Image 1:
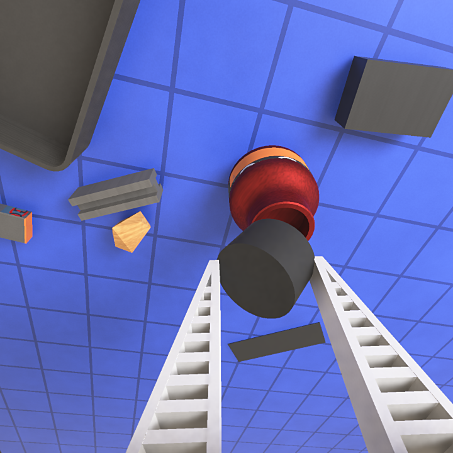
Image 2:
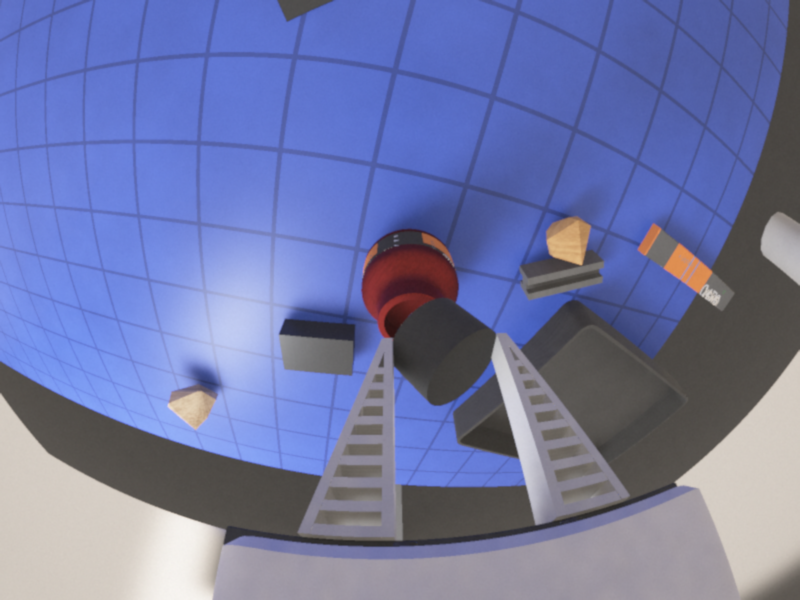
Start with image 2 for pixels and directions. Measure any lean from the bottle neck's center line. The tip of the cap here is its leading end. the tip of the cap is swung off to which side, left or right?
left

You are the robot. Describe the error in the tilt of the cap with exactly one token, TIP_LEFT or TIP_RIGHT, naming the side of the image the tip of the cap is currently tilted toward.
TIP_LEFT

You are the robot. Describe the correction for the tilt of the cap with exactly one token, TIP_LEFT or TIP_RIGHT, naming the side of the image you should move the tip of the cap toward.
TIP_RIGHT

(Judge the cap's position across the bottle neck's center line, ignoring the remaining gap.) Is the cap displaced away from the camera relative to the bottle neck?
No

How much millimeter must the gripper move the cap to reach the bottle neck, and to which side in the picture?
4.9 mm to the left

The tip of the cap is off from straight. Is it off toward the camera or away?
toward

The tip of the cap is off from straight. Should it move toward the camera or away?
away

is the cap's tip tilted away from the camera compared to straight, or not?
no
